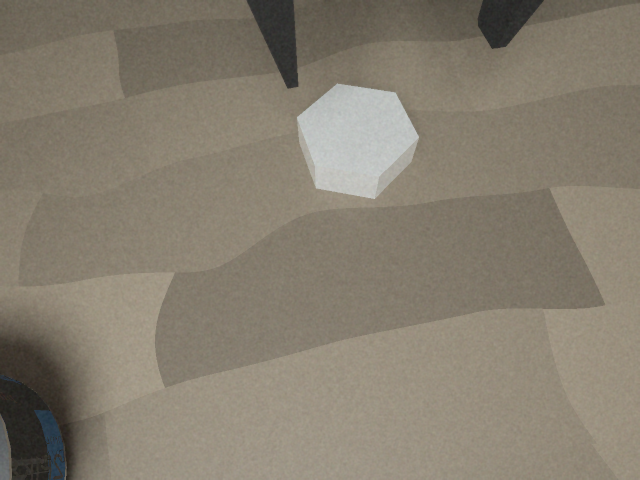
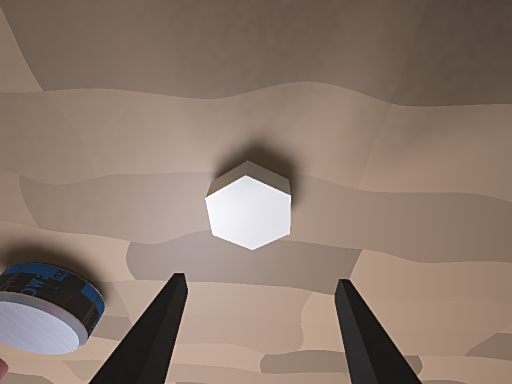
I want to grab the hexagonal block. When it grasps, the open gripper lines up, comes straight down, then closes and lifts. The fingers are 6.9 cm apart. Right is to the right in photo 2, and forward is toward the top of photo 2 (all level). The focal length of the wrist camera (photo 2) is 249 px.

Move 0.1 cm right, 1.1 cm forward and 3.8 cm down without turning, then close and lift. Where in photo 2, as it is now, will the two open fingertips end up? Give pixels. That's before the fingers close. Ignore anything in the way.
(203, 212) and (326, 215)

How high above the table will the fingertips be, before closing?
2.1 cm

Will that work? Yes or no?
No

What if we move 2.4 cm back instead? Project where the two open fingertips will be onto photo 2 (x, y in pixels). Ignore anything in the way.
(193, 311) and (328, 317)

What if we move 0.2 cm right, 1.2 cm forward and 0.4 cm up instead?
(185, 270) and (349, 276)
